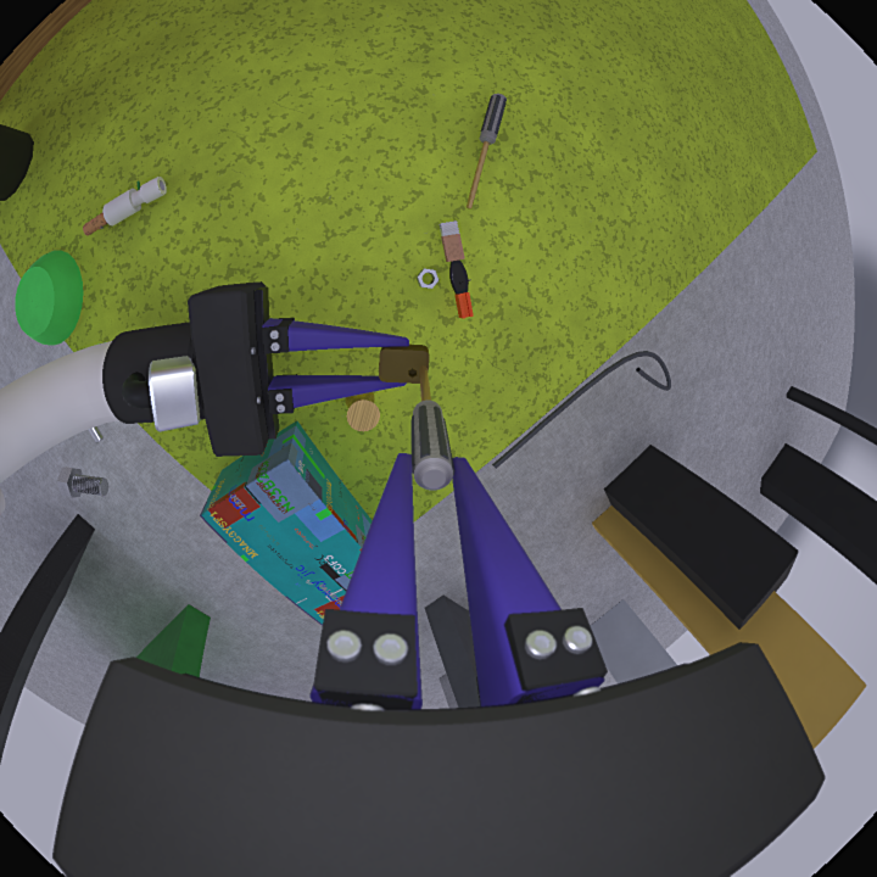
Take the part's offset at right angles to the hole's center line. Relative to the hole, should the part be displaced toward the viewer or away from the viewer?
Away from the viewer
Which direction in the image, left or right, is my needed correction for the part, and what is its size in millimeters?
Left, 7.4 mm
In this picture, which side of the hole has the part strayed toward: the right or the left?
It has strayed toward the right.
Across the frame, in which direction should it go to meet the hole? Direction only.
left
